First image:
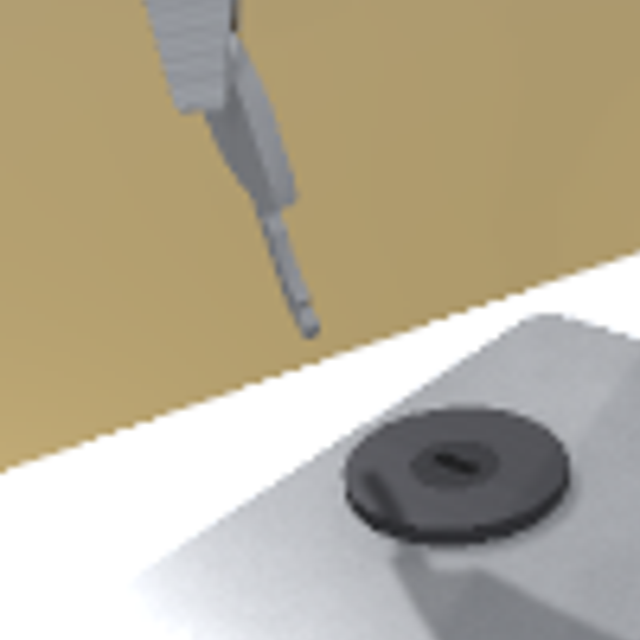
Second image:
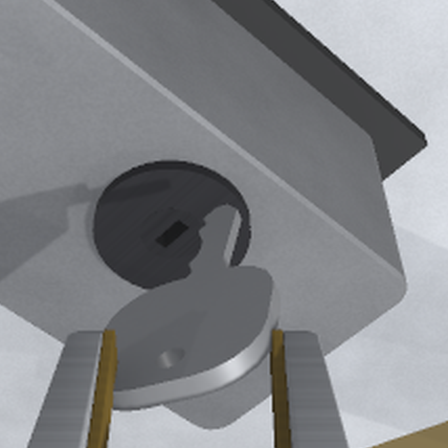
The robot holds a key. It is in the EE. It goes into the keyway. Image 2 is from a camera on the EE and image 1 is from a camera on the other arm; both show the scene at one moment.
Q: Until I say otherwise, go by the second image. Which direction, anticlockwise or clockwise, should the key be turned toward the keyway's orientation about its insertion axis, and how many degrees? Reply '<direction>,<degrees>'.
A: anticlockwise,25.1
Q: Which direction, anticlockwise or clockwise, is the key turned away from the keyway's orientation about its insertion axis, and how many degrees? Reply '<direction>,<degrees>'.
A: clockwise,25.1
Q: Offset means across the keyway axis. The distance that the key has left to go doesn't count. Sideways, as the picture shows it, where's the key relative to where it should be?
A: Too far right
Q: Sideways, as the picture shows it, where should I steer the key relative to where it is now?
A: Further left
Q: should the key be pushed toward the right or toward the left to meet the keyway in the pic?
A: toward the left
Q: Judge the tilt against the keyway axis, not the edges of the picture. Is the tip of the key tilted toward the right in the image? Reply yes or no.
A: yes
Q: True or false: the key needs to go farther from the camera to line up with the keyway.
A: True
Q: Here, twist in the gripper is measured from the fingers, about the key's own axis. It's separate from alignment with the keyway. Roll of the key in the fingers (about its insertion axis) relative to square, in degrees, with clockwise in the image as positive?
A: -21.1°
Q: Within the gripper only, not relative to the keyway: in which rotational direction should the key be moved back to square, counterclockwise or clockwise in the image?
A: Clockwise
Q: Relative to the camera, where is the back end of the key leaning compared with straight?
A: Toward the camera
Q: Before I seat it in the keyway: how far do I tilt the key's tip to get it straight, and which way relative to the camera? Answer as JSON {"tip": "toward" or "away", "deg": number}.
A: {"tip": "toward", "deg": 9.6}
